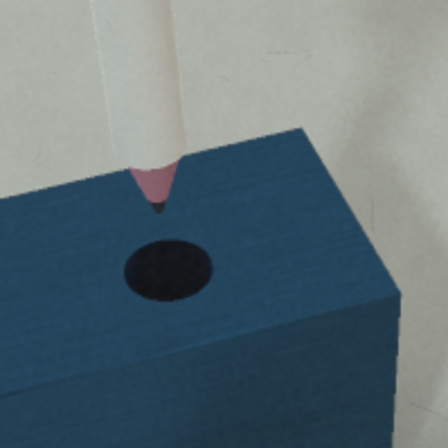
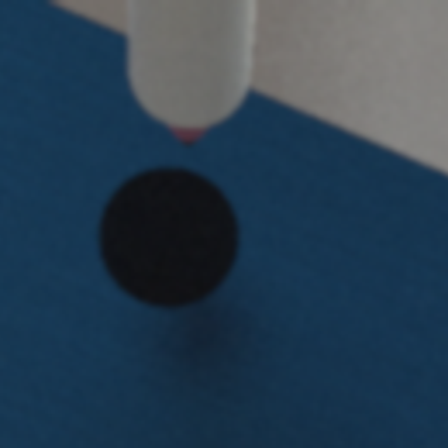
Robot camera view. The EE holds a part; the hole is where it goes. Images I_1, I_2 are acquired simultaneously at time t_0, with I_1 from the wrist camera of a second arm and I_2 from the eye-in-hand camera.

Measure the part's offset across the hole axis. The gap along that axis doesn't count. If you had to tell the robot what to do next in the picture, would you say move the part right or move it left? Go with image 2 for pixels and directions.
I'd say move it left.
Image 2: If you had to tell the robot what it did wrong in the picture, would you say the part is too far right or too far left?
I'd say it's too far right.
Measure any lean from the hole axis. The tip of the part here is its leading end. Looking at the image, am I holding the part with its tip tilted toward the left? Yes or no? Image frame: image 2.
Yes
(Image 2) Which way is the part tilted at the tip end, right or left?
Left
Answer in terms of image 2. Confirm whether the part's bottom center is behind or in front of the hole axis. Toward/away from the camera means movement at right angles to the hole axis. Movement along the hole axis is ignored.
behind
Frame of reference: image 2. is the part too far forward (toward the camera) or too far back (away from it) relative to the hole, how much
too far back, 2 mm
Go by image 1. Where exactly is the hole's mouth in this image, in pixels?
(168, 269)
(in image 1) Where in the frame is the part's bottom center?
(159, 211)
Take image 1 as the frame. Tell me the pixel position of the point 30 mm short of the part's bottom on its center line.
(137, 48)
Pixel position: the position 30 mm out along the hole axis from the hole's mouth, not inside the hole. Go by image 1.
(155, 118)
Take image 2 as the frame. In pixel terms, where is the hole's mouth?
(168, 237)
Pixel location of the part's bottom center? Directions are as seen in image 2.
(188, 140)
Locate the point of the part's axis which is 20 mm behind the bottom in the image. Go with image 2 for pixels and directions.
(190, 23)
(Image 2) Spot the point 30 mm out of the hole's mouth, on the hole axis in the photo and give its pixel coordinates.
(157, 79)
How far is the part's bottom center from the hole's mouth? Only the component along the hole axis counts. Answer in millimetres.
15 mm
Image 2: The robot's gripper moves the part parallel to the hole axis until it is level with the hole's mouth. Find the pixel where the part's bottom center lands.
(191, 215)
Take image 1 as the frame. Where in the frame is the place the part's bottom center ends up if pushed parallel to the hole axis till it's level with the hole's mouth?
(165, 283)
